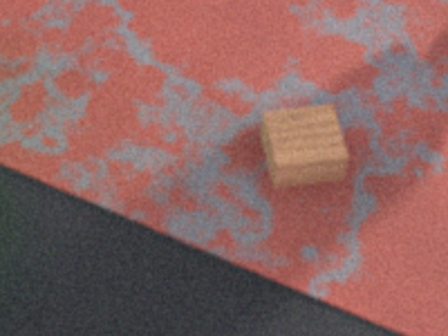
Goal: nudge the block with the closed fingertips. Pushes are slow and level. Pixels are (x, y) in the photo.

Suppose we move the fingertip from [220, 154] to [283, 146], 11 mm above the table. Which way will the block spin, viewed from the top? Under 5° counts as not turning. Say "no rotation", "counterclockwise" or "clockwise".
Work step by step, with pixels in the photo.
In the photo, it goes mostly right.
The center of mass is at [303, 145].
The push's line passes through the center of mass.
Pushing right, through the center of mass, slides it with almost no turn.
Answer: no rotation
